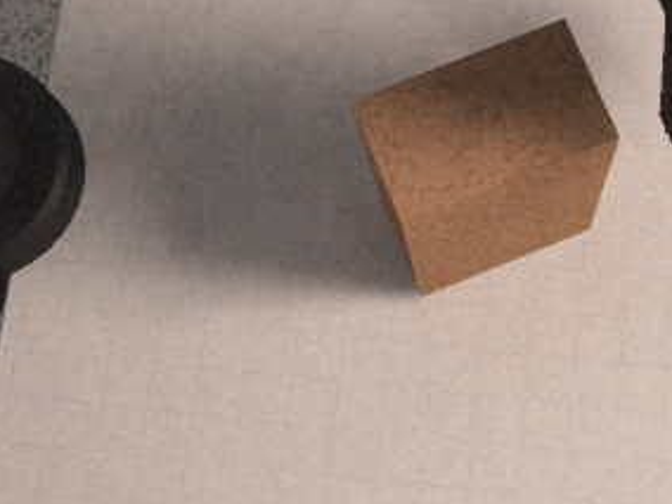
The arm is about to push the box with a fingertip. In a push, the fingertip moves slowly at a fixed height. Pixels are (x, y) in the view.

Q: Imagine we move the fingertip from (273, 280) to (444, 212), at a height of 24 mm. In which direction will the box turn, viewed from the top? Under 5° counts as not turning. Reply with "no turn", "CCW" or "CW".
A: no turn
